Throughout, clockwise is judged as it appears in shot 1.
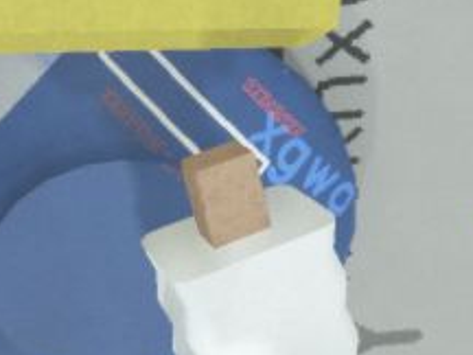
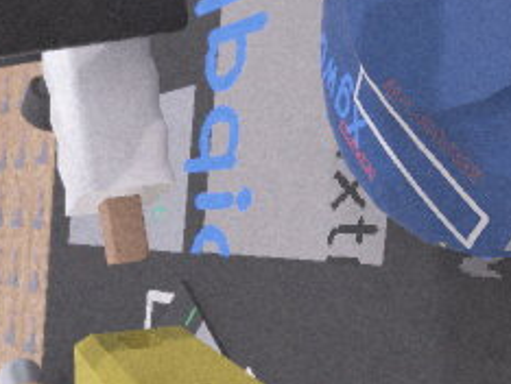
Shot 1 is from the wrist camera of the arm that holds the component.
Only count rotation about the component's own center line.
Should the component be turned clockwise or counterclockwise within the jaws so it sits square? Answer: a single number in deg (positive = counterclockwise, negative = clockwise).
-19
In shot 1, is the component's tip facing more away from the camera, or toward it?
toward
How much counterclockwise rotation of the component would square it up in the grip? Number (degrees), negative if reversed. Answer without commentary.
-19
